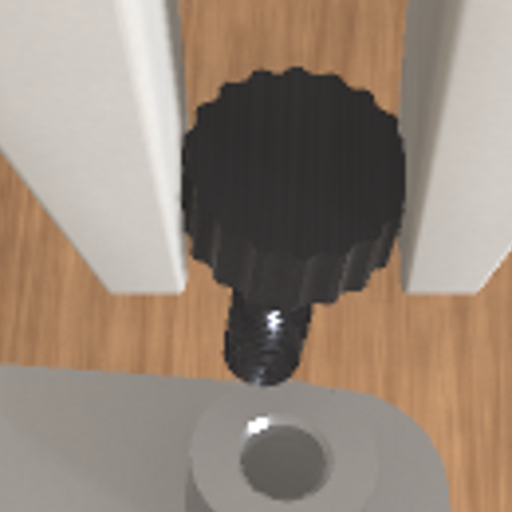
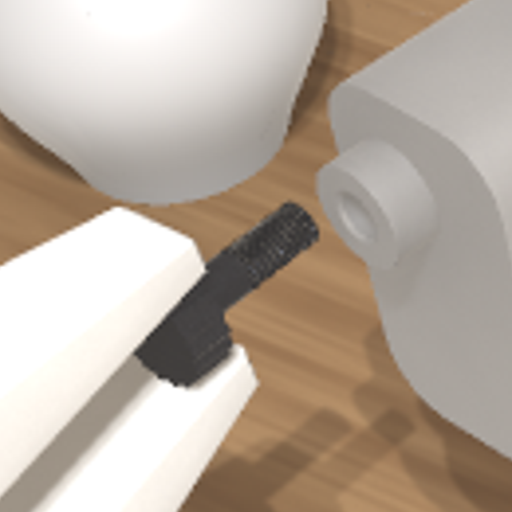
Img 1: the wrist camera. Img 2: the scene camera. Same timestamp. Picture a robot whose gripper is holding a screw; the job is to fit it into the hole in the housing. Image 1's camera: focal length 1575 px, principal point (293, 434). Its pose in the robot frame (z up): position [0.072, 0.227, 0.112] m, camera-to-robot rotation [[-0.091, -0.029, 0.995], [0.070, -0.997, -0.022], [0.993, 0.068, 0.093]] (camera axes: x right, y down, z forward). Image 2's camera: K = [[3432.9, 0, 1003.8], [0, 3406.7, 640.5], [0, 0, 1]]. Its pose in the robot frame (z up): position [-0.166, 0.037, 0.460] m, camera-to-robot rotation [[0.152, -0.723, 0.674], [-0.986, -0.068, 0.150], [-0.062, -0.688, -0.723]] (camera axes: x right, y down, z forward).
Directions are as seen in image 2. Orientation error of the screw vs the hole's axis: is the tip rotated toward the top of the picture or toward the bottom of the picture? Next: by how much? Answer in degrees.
4 degrees up
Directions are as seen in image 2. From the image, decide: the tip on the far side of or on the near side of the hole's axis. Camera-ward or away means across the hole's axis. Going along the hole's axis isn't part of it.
Far side
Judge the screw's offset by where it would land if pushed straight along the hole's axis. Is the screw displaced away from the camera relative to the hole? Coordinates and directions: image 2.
Yes
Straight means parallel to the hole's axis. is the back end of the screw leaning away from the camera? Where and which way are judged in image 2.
no
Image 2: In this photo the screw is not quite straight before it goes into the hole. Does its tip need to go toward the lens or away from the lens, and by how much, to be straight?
Toward the lens, 4°
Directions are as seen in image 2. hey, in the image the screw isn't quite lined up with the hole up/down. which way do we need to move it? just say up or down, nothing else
down
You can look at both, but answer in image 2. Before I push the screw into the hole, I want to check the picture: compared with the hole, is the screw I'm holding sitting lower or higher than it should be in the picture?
higher
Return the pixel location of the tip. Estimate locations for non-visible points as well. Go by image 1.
(262, 354)
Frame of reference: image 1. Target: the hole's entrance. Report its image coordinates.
(284, 457)
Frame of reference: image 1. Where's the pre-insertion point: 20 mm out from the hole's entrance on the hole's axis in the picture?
(309, 342)
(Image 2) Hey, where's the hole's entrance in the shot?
(356, 217)
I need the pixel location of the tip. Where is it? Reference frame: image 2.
(301, 221)
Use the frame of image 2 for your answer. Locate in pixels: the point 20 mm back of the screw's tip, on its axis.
(210, 291)
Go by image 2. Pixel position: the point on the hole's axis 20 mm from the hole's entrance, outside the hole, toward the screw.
(258, 283)
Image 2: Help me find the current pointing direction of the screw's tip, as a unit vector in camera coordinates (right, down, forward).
[0.60, -0.61, 0.52]
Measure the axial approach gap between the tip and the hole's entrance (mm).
4.1
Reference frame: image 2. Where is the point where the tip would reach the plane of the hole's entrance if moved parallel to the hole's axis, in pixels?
(321, 208)
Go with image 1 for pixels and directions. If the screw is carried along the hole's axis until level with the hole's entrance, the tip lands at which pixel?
(258, 376)
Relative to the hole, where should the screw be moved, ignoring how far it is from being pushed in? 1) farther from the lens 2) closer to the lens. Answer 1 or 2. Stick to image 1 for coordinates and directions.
2
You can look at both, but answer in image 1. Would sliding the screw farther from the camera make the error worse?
Yes
